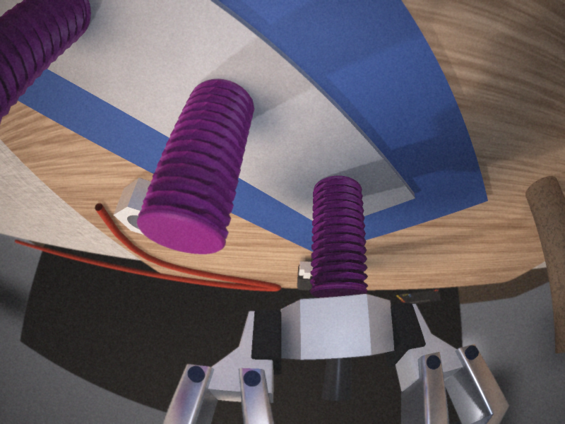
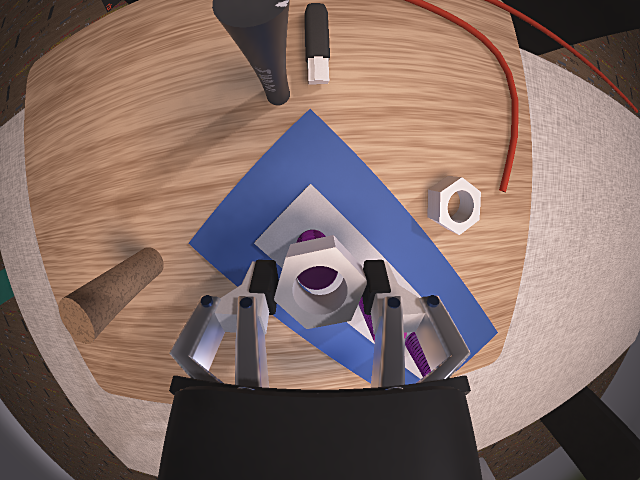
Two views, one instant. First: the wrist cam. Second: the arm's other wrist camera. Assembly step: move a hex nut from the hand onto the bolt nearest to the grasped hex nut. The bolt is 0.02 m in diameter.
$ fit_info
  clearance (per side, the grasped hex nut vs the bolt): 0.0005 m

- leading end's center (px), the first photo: (335, 305)
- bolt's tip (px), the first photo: (338, 294)
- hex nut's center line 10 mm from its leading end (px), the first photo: (336, 335)
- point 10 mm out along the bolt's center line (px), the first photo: (338, 323)
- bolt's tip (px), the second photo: (317, 271)
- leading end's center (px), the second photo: (320, 273)
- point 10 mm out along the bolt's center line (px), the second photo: (318, 280)
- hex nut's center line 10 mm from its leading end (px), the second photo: (320, 283)
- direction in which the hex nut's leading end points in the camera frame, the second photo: [0.00, -0.28, 0.96]
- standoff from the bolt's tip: 3.8 mm
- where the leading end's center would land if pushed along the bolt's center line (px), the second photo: (319, 270)
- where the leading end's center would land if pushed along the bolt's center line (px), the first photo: (335, 294)

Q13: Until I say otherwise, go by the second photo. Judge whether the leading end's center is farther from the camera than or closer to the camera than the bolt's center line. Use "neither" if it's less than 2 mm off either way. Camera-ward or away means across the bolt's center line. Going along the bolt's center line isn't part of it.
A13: neither

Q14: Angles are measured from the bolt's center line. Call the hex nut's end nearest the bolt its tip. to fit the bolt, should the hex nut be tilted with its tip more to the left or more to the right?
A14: left

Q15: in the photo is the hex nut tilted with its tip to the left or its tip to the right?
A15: right
